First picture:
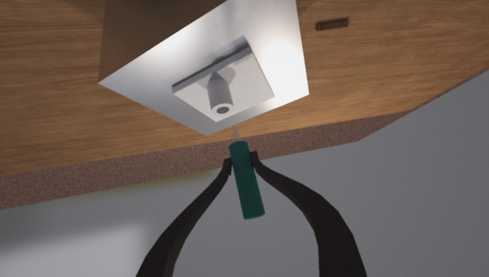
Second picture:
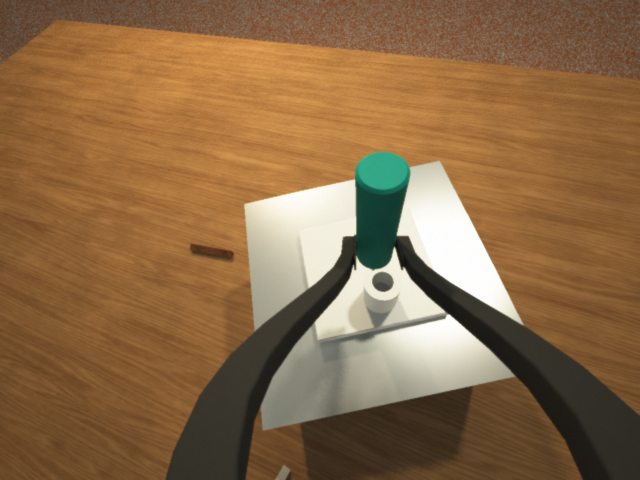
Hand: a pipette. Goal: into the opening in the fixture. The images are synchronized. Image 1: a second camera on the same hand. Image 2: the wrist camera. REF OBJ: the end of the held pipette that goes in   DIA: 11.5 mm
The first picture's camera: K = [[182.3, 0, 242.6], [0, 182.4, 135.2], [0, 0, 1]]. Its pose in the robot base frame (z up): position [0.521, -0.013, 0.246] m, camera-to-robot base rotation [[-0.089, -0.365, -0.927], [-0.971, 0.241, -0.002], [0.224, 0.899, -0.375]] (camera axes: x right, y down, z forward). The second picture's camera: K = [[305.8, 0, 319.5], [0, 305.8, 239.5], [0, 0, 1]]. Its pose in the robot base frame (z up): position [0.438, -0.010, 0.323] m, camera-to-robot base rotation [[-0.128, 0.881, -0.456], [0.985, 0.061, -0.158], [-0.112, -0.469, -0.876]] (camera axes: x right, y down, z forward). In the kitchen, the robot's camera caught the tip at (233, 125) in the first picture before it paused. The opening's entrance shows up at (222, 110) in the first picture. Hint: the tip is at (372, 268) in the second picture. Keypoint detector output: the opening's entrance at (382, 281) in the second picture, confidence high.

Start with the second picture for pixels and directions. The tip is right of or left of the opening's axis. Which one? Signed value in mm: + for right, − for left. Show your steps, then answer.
Tip at (372, 268), opening at (382, 281)
Gap along the axis ≈ 17.7 mm
Pushed straight in, it lands at (371, 281)
Its miss has a component of 11.4 px left
Scale that way ≈ 1.82 px/mm
Offset = 11.4 / 1.82 = 6.3 mm
Answer: -6.3
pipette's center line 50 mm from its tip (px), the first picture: (246, 182)
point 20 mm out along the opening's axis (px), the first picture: (227, 129)
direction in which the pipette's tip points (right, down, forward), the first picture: [-0.22, -0.90, 0.38]
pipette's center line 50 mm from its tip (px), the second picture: (377, 216)
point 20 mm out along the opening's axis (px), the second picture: (385, 267)
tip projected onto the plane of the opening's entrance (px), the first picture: (229, 108)
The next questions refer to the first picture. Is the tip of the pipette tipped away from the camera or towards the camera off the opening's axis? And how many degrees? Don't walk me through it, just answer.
0°
